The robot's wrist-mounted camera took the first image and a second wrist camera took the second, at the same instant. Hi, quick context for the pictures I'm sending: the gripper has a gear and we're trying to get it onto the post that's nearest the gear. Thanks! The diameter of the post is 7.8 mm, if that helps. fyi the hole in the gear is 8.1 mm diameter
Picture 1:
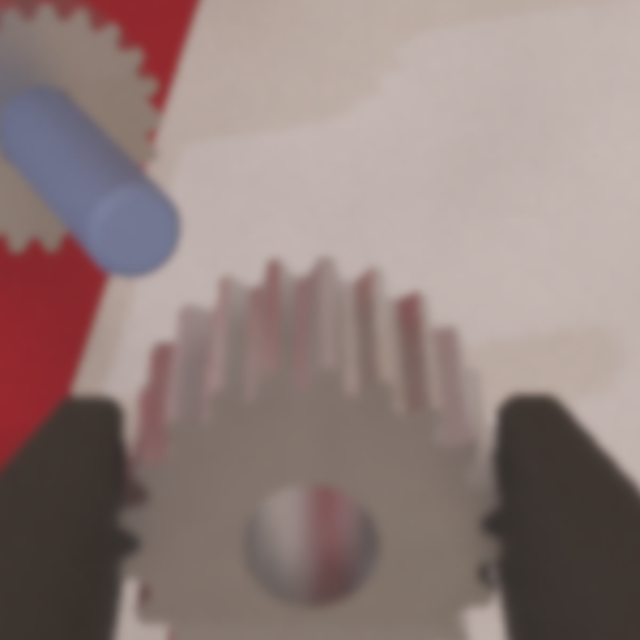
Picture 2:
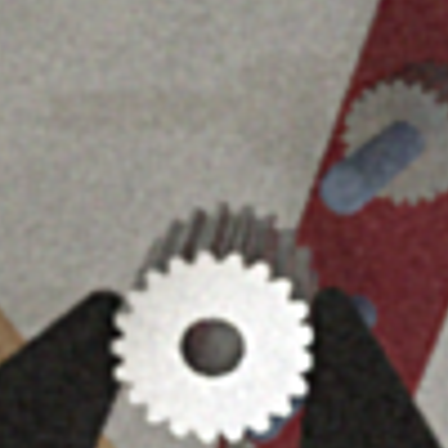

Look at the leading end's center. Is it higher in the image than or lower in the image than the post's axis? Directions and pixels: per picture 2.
lower
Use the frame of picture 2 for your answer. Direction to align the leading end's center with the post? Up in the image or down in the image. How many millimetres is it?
up, 1 mm
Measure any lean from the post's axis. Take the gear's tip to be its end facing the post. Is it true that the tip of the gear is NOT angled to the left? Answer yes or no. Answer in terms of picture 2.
no
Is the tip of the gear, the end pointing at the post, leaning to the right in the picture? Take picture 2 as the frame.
No
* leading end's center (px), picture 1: (310, 419)
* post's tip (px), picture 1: (137, 234)
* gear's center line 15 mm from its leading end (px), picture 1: (310, 516)
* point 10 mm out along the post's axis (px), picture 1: (175, 274)
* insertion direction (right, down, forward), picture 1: [-0.34, -0.37, 0.87]
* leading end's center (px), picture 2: (229, 286)
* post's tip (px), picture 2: (341, 191)
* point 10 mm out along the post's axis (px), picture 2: (317, 209)
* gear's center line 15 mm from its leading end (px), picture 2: (216, 333)
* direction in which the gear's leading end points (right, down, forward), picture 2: [-0.04, -0.20, 0.98]
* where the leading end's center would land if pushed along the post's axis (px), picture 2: (343, 195)
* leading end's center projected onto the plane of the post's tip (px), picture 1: (131, 227)
